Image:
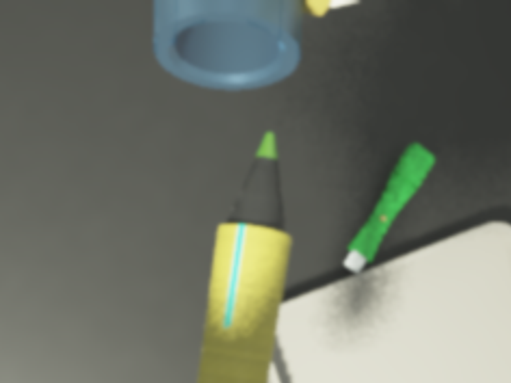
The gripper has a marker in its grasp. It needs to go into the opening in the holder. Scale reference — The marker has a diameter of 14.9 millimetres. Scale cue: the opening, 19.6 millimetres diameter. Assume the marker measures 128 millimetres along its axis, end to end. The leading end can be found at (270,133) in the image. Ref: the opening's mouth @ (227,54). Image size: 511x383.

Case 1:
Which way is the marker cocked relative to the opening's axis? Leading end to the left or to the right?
Right
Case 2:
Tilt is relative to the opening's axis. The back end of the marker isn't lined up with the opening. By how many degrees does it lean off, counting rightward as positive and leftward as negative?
-6.4°
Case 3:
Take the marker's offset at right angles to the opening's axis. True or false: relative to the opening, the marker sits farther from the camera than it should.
True
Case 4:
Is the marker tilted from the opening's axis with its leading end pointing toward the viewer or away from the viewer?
Toward
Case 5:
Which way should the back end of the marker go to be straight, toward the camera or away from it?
Toward the camera, by 6.8°.
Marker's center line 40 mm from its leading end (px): (238,342)
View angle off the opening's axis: 64.2°
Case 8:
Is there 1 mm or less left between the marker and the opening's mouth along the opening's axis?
No
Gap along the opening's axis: 10.9 mm
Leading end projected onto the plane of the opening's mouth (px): (273,73)
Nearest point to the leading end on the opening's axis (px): (224,117)
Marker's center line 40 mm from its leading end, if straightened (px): (260,342)
